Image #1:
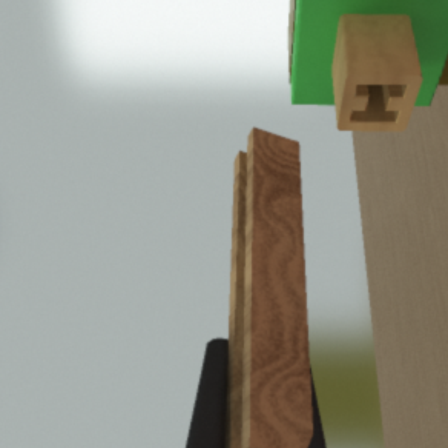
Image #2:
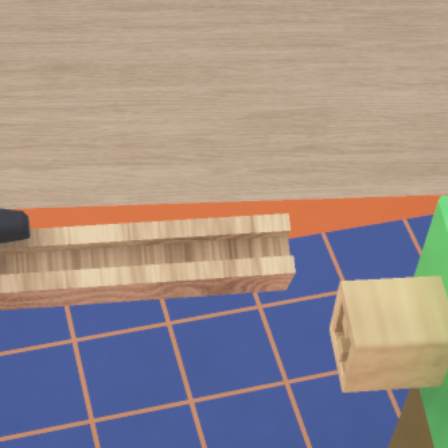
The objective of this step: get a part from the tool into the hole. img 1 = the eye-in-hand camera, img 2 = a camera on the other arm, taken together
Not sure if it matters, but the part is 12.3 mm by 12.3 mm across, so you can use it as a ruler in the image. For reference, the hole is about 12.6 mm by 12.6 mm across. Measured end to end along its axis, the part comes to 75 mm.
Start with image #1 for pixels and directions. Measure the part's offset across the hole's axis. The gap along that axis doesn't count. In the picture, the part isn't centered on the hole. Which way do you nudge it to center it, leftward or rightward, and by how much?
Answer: Rightward, 29 mm

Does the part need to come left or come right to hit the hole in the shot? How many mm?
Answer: Right, 29 mm

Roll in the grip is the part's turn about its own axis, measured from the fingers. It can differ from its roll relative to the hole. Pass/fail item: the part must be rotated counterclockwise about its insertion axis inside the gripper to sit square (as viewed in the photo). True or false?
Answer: True

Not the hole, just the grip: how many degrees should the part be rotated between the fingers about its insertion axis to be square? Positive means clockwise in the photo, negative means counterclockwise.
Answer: -23°

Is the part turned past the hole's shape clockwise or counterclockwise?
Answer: clockwise

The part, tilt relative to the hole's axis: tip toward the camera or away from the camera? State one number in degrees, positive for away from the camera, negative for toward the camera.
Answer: 1

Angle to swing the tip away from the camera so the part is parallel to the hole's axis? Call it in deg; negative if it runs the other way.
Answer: -1
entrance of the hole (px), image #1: (377, 104)
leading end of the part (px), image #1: (266, 150)
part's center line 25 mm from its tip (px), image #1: (266, 232)
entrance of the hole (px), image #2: (341, 337)
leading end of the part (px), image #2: (287, 252)
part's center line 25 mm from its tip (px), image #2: (166, 260)
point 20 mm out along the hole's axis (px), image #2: (256, 342)
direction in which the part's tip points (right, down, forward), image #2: [0.99, -0.08, 0.13]
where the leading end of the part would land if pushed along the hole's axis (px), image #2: (361, 249)
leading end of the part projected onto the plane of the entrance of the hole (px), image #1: (266, 106)
